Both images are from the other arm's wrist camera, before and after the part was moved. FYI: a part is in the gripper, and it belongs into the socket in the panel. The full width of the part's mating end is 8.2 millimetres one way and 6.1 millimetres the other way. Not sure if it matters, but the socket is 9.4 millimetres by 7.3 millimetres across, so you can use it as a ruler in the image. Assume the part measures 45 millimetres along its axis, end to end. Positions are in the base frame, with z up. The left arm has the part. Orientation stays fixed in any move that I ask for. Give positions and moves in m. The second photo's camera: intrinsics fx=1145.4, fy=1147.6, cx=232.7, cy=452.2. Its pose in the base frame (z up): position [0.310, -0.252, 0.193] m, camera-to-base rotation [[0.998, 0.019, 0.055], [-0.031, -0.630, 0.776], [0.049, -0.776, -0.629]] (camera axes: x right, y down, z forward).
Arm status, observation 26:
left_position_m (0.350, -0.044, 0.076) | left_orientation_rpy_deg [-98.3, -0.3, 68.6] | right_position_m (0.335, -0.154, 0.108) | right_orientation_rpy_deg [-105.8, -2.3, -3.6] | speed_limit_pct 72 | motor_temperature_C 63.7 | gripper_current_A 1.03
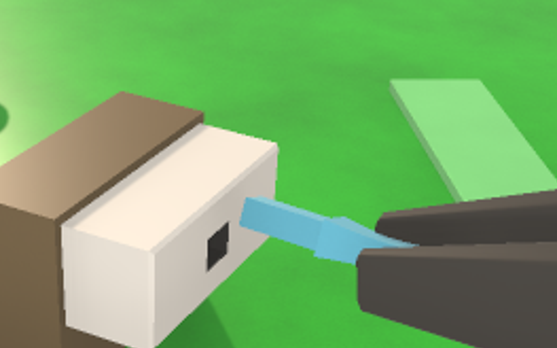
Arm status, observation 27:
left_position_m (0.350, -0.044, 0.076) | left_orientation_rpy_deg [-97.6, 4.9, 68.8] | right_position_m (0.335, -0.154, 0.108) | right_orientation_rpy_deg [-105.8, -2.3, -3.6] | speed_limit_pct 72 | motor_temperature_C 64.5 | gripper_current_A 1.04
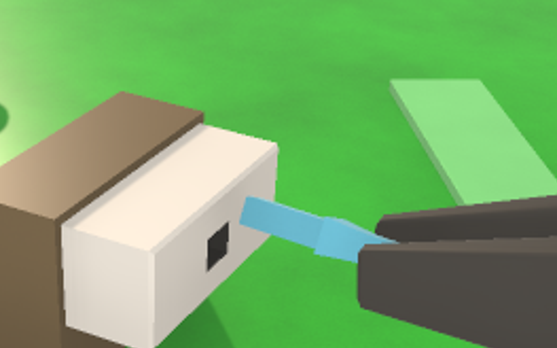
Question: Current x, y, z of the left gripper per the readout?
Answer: (0.350, -0.044, 0.076)

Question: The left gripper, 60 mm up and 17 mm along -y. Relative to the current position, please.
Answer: (0.000, -0.017, 0.060)
